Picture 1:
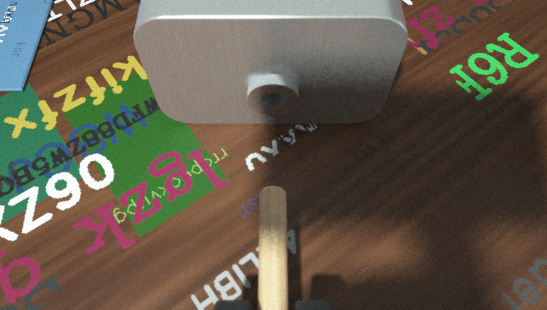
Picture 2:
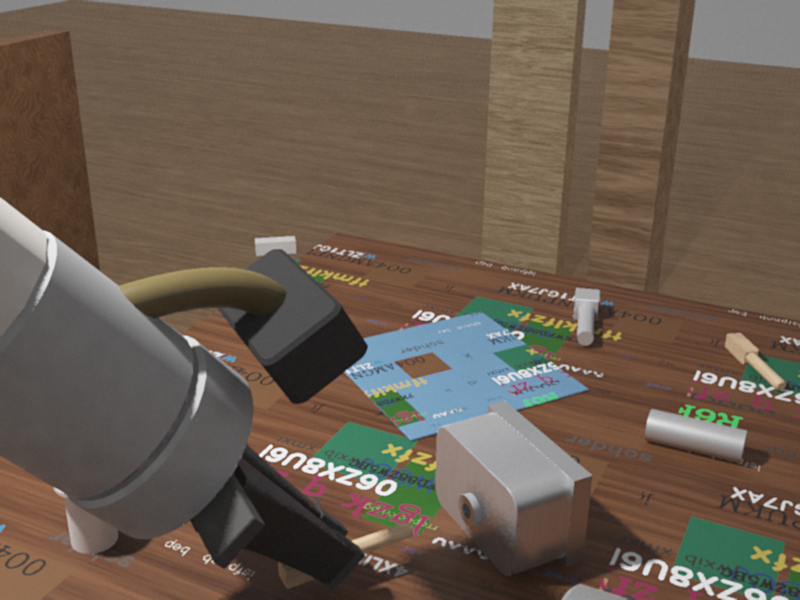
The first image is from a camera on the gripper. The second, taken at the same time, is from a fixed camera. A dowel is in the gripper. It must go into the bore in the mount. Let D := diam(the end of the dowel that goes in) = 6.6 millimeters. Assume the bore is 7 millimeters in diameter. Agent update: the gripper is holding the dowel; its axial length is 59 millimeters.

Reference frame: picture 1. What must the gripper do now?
It's lined up and straight, so guide it straight in.
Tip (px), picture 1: x=272, y=189
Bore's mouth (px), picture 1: x=272, y=100
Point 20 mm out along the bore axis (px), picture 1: x=273, y=163
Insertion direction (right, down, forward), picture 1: [0.00, -0.87, 0.49]
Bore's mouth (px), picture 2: x=466, y=511
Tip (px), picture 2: x=411, y=528
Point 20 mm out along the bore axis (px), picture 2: x=426, y=523
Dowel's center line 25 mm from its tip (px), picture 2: x=358, y=547
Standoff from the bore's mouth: 27.4 mm
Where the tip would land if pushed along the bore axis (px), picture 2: x=466, y=511
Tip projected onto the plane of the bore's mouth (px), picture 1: x=272, y=100

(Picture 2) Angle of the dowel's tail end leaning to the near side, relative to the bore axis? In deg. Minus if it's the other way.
-1

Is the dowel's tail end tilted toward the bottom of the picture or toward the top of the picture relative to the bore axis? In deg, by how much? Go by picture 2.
2° down

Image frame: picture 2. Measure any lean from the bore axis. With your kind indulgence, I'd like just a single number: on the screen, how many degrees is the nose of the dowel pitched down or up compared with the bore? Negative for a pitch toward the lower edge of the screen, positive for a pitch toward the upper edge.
+2°
